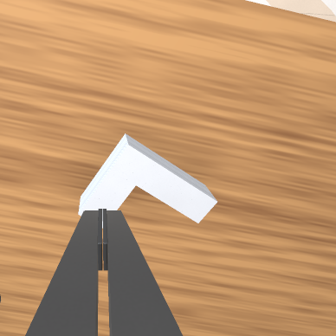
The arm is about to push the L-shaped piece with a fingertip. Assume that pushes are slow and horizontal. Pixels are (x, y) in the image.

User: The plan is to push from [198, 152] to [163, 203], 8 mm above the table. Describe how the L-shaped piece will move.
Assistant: It slides, and turns clockwise by about 40° (seen from above).
